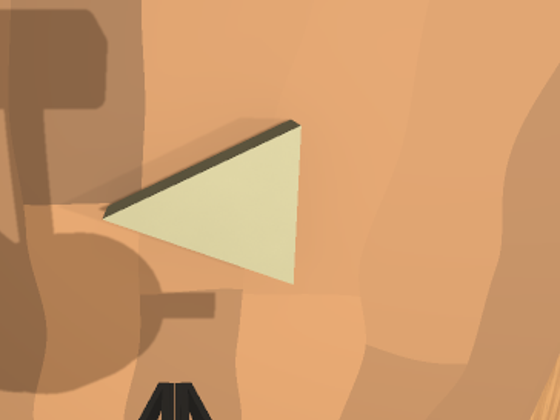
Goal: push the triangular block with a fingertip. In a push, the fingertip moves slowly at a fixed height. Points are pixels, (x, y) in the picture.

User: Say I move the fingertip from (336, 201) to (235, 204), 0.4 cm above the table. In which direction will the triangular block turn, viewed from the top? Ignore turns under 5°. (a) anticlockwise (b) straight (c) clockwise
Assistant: b
